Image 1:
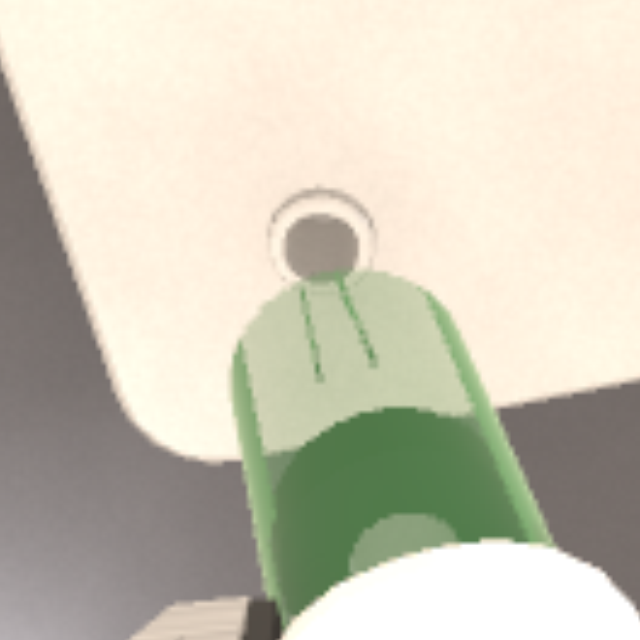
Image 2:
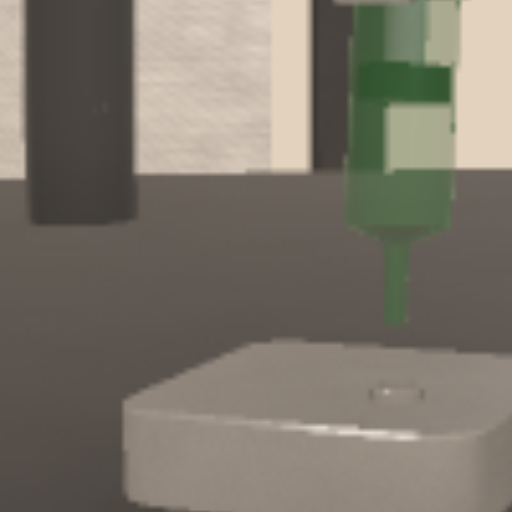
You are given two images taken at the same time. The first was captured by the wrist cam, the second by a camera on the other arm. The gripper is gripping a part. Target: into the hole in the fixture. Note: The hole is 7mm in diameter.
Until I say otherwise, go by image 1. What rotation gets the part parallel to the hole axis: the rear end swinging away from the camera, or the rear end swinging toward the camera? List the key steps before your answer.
If it were straight, the part would be seen about 26° from end-on
It's seen about 24° from end-on
Its rear end leans 26 - 24 = 2° toward the camera, so its leading end points away from the camera
Final answer: Away
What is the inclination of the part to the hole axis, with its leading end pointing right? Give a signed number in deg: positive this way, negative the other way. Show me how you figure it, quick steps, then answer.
Leading end at [323, 293]
50 mm back along its center line: [416, 596]
If it were straight, that would be at [308, 631]
The difference has a component of 105.7 px right
At about 15.54 px/mm, that's 105.7 / 15.54 = 6.8 mm
Its rear end leans asin(6.8 / 50) = 8° that way, so its leading end points left
Final answer: -8
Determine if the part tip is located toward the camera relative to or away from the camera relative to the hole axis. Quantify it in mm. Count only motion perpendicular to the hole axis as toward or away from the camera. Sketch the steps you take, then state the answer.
Image 1: leading end at [323, 293], hole at [321, 248]
Image 2: leading end at [394, 325], hole at [396, 384]
Let g be the gap along the axis, d the offset away from image 1's camera, and s the offset to the right in image 1
s ≈ 0.4 mm
In image 1 it looks 3.8 mm out along the axis: 0.41 g + 0.91 d = 3.8
In image 2 it looks 10.6 mm out along the axis: 0.97 g - 0.14 d + 0.18 s = 10.6
Solving: g = 10.8 mm, d = -0.7 mm
Final answer: 0.7 mm toward
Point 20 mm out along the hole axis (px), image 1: [316, 349]
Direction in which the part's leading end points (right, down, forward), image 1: [-0.19, -0.48, 0.86]
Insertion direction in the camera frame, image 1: [-0.05, -0.53, 0.85]
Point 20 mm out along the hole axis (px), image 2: [395, 273]
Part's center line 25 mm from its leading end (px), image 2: [399, 184]
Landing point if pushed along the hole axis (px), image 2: [394, 383]
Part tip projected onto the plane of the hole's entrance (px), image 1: [325, 242]
